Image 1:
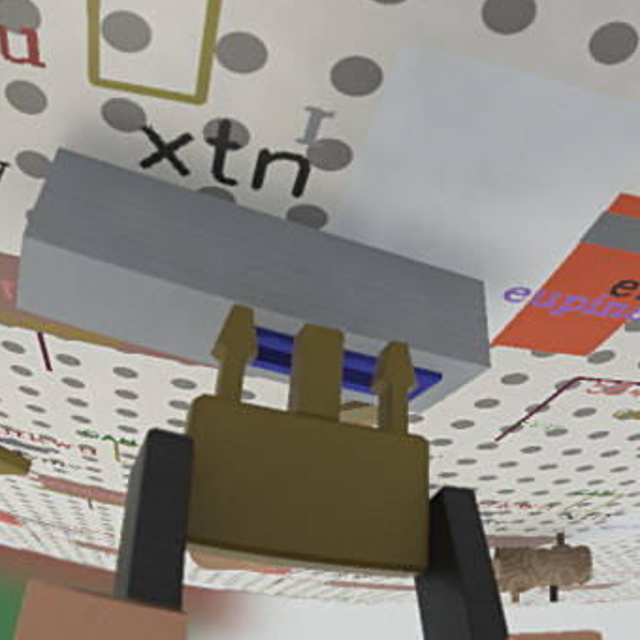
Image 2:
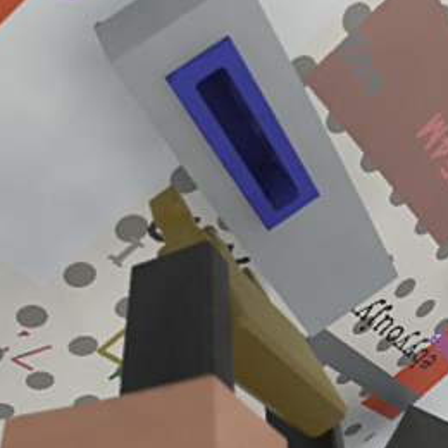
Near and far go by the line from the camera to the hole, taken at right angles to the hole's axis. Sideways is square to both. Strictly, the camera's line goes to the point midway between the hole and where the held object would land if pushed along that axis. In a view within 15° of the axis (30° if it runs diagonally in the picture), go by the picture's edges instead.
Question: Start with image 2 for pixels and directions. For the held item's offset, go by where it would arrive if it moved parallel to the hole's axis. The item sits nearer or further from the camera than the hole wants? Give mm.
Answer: Further, 11.7 mm.

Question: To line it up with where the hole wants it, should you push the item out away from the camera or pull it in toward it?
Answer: Pull in

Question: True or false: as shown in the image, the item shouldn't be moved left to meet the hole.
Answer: True

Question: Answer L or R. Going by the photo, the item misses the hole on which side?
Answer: L

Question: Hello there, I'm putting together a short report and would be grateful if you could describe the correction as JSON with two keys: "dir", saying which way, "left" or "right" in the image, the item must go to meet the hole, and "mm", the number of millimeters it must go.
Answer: {"dir": "right", "mm": 17.8}

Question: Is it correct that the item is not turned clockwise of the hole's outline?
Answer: Yes

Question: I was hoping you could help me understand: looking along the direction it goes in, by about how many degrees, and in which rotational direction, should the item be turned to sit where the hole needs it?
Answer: 4° clockwise

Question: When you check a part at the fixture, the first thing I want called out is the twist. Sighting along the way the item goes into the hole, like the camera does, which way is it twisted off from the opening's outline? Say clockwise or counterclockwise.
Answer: counterclockwise

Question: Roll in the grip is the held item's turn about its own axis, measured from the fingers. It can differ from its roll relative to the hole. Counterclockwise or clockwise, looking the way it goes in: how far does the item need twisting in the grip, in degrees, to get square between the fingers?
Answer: clockwise, 4 degrees
